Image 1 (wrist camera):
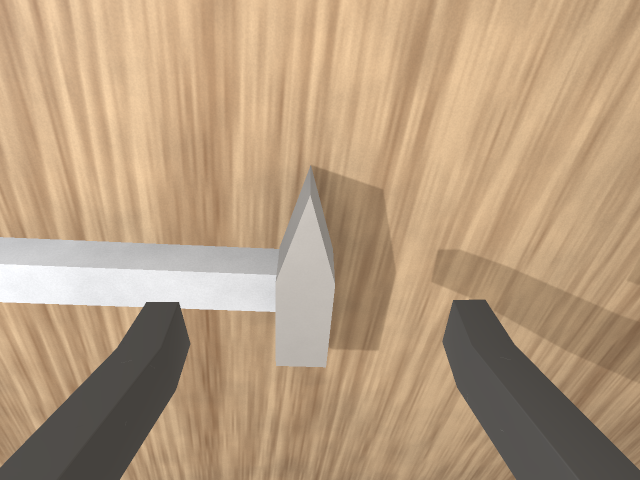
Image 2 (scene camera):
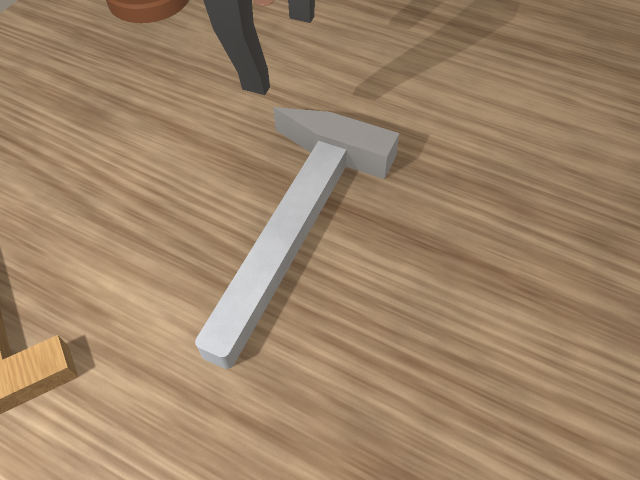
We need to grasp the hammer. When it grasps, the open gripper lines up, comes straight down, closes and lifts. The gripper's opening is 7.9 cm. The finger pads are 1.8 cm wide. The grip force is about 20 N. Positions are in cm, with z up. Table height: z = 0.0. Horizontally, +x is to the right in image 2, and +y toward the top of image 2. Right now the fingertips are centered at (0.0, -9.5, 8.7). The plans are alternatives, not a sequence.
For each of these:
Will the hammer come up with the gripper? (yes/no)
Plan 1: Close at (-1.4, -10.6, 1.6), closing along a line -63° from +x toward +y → no
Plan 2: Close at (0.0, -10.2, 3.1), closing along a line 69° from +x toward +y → no
